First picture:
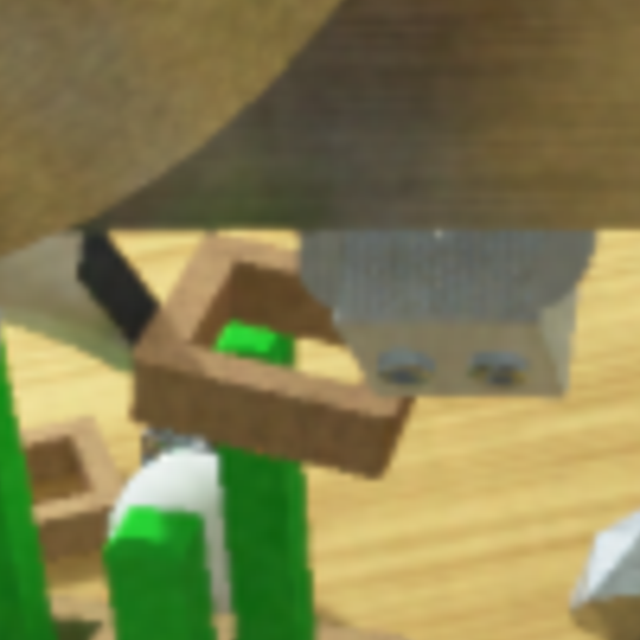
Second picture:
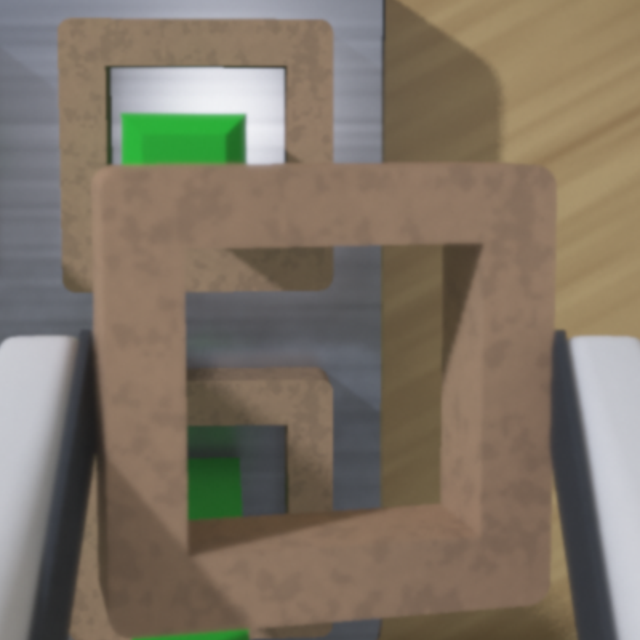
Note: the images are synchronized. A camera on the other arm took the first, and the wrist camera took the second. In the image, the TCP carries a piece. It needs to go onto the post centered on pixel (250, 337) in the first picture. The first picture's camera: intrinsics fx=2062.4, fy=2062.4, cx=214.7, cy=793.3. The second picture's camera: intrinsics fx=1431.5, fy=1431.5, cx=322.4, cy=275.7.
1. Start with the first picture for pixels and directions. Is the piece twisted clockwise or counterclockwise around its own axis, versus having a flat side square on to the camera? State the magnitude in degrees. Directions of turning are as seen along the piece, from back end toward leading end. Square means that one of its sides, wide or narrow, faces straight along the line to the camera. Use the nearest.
clockwise, 11 degrees
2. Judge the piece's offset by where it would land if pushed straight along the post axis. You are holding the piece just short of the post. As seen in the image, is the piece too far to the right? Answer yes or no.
Yes
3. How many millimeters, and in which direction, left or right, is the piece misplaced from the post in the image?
3.7 mm, right
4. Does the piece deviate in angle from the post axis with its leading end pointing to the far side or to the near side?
far side
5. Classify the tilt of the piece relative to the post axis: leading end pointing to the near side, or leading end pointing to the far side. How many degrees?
far side, 3 degrees
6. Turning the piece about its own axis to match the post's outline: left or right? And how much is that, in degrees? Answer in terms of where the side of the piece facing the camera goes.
0 degrees
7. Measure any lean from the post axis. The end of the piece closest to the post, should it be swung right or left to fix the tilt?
It should be swung right.
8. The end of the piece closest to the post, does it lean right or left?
It leans left.
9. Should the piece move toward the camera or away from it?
away
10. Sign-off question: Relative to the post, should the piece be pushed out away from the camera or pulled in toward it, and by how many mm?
Out away from the camera, 14.8 mm
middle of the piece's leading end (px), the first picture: x=287, y=383
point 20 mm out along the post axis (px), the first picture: x=236, y=173
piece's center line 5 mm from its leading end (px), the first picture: x=292, y=344
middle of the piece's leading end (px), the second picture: x=308, y=375
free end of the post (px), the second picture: x=184, y=176
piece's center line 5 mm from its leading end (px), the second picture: x=326, y=389
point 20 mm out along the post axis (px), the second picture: x=174, y=191
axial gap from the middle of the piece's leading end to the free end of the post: 2.4 mm
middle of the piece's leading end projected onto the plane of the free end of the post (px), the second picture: x=306, y=369
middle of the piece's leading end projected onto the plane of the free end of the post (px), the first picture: x=288, y=403
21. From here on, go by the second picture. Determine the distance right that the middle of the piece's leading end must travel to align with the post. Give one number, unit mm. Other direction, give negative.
-8.1
